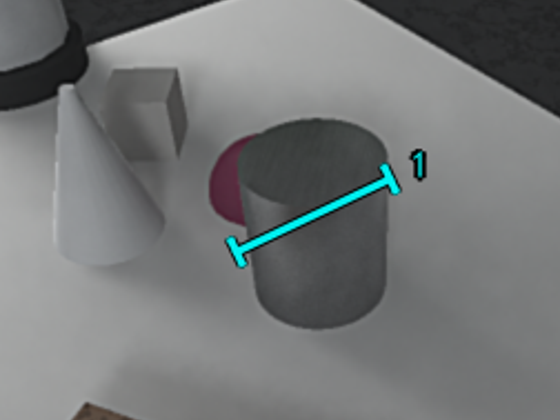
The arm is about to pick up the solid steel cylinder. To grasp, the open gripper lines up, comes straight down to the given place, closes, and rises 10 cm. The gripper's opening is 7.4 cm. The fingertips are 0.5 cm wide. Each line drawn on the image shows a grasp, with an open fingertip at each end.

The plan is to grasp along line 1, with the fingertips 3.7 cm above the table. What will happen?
It's held firmly, and lifts cleanly.
